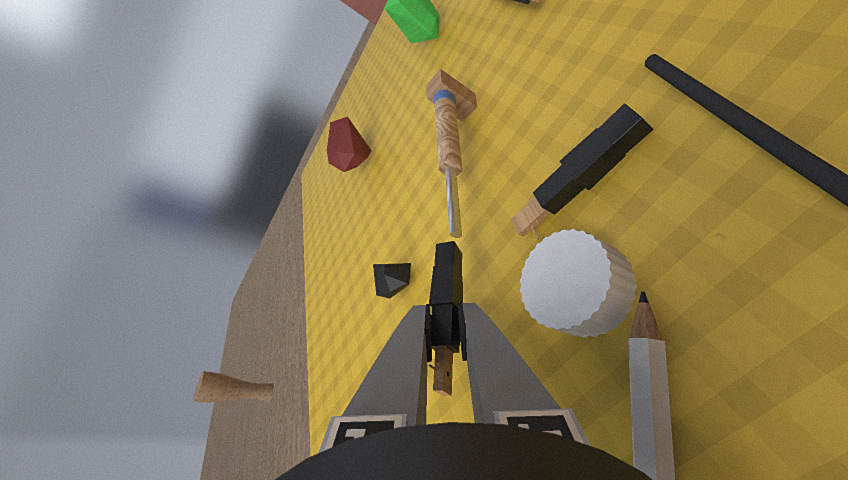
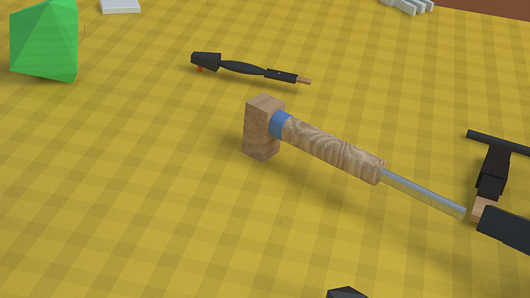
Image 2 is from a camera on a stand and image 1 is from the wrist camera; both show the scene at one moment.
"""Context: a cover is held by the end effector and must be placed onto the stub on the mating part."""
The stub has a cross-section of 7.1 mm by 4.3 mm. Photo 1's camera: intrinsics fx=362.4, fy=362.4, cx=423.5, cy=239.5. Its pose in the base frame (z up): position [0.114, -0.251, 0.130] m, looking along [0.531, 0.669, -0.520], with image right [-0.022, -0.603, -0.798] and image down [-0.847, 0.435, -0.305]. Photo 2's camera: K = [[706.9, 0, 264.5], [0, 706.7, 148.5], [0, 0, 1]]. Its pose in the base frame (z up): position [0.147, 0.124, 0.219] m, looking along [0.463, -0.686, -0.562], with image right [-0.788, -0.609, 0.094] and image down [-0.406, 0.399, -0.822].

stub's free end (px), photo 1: (455, 235)
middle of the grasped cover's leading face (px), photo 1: (449, 248)
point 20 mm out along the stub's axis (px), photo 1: (458, 270)
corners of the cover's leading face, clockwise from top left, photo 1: (435, 243), (454, 240), (462, 253), (444, 256)
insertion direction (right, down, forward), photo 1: [-0.02, -0.85, 0.53]
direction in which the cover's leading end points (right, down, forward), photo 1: [0.08, -0.83, 0.55]
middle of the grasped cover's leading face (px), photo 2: (483, 217)
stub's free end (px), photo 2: (464, 214)
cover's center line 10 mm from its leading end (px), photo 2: (505, 226)
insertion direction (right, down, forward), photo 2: [-0.79, -0.41, 0.46]
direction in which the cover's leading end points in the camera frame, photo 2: [-0.77, -0.34, 0.54]
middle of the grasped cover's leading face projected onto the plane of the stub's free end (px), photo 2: (465, 208)
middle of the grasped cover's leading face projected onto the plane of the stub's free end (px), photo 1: (448, 233)
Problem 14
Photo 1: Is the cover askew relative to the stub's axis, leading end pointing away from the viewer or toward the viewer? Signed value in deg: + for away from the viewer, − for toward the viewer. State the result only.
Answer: +2
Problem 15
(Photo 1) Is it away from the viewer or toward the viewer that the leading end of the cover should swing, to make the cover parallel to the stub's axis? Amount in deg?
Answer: 2 deg toward
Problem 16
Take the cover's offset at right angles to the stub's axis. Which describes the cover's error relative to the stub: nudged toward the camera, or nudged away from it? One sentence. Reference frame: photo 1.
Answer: It's nudged toward the camera.
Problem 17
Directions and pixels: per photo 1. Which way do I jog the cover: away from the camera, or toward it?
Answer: away
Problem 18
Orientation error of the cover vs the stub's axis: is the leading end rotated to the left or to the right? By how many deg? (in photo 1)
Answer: 6 deg right
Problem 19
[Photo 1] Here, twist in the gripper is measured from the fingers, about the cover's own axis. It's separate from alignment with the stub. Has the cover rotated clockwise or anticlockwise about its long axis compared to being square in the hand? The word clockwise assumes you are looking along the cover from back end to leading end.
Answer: anticlockwise
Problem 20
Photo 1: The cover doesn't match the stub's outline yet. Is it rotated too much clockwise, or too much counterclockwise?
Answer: It's rotated too much clockwise.
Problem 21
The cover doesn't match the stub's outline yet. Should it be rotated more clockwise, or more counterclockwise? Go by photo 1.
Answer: It should be rotated more counterclockwise.
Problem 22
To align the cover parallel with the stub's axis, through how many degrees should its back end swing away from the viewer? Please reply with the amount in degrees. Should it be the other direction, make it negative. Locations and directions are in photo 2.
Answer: +5
